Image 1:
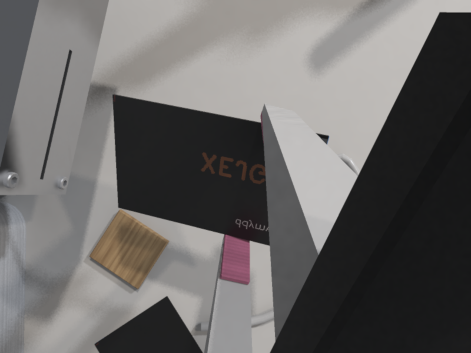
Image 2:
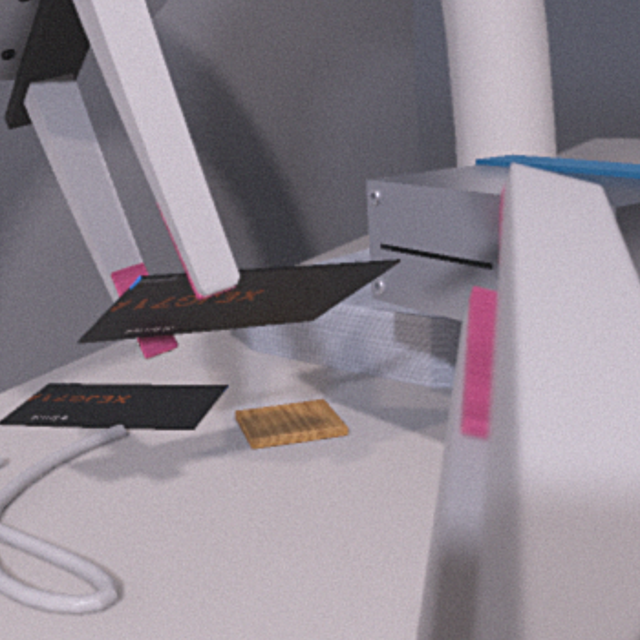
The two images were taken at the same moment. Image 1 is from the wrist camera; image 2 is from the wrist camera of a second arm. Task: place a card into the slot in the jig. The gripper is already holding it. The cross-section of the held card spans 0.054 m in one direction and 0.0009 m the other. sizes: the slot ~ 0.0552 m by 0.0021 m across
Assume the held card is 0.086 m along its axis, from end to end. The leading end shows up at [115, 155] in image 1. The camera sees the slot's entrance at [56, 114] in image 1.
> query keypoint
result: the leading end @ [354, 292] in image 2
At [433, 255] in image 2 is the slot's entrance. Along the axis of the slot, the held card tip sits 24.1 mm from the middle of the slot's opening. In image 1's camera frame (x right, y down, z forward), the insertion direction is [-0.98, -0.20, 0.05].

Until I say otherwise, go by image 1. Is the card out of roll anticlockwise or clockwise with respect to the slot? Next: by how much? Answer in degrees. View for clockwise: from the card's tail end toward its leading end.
30° anticlockwise
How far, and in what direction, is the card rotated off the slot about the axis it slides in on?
30 degrees counterclockwise
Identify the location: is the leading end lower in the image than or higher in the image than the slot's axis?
Lower
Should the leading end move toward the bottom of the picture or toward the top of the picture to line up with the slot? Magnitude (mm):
12 mm up
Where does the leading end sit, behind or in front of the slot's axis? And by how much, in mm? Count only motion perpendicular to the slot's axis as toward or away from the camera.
9 mm behind
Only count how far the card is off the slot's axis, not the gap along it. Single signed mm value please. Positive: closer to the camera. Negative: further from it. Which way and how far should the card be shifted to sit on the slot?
9
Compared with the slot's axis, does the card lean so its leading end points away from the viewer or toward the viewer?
Away
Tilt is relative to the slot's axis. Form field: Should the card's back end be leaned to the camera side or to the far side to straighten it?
The back end should be leaned 6° to the far side.
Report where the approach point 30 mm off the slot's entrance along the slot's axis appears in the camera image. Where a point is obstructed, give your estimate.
[126, 127]
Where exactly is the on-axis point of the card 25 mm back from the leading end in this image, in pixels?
[169, 167]
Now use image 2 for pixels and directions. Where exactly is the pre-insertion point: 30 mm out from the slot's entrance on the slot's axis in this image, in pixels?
[360, 270]
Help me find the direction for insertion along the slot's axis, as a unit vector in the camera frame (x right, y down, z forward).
[0.73, -0.14, 0.67]
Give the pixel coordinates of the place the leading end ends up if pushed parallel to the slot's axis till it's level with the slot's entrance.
[411, 279]
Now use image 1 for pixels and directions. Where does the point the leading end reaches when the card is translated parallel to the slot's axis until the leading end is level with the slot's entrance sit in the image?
[63, 145]
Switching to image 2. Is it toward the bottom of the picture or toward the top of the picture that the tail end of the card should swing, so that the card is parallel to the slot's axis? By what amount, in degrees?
6° down
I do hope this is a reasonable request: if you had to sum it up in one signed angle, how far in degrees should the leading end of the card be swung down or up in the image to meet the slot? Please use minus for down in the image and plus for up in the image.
+6°
